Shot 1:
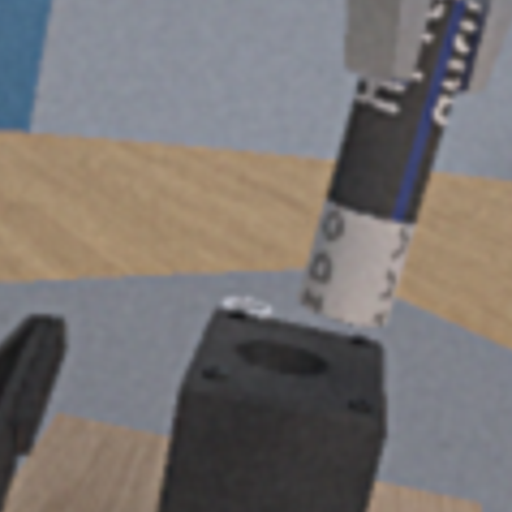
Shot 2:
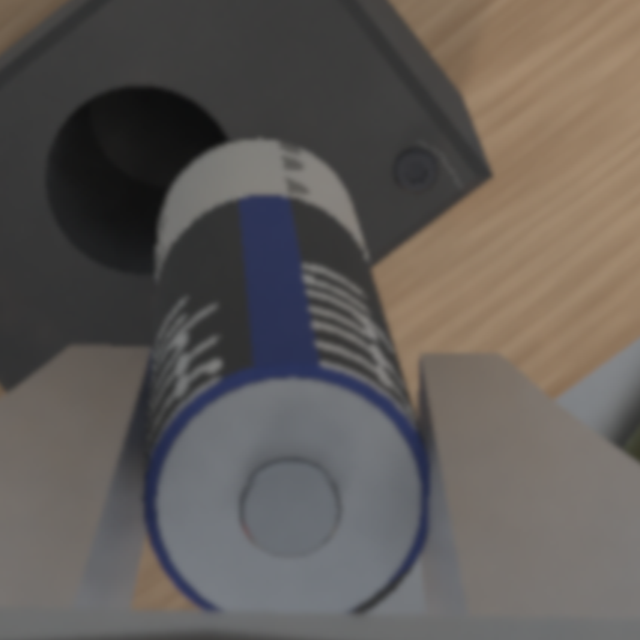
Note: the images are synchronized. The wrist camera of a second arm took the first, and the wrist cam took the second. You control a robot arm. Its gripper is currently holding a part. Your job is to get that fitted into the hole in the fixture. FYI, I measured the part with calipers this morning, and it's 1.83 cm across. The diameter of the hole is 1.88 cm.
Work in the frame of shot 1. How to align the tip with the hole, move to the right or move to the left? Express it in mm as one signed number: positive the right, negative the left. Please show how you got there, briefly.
Tip at (341, 311), hole at (282, 357)
Gap along the axis ≈ 9.7 mm
Pushed straight in, it lands at (331, 357)
Its miss has a component of 47.5 px to the right
Scale that way ≈ 5.09 px/mm
Offset = 47.5 / 5.09 = 9.3 mm
Answer: -9.3

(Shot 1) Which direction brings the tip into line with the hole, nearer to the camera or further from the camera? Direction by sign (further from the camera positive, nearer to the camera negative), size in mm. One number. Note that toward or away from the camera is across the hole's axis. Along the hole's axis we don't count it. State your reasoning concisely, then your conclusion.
Shot 1: tip at (341, 311), hole at (282, 357)
Shot 2: tip at (257, 235), hole at (142, 180)
Let g be the gap along the axis, d the offset away from shot 1's camera, and s the offset to the right in shot 1
s ≈ 9.3 mm
In shot 1 it looks 11.4 mm out along the axis: 0.95 g + 0.31 d - 0.01 s = 11.4
In shot 2 it looks 0.8 mm out along the axis: 0.23 g - 0.84 d + 0.5 s = 0.8
Solving: g = 9.7 mm, d = 7.2 mm
Answer: -7.2

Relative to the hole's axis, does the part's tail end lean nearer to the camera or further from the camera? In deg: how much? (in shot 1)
2 deg further

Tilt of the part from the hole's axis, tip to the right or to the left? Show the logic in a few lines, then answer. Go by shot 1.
Tip at (341, 311)
30 mm back along its center line: (383, 165)
If it were straight, that would be at (375, 164)
The difference has a component of 8.6 px to the right
At about 5.23 px/mm, that's 8.6 / 5.23 = 1.6 mm
Its tail end leans asin(1.6 / 30) = 3° that way, so its tip points to the left
Answer: Left
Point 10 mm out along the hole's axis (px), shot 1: (292, 309)
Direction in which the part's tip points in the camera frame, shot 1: [-0.27, 0.91, 0.32]
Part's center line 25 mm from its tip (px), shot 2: (267, 315)
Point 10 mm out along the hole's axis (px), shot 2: (133, 203)
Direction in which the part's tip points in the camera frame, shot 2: [-0.06, -0.26, 0.96]
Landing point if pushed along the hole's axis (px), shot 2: (260, 212)
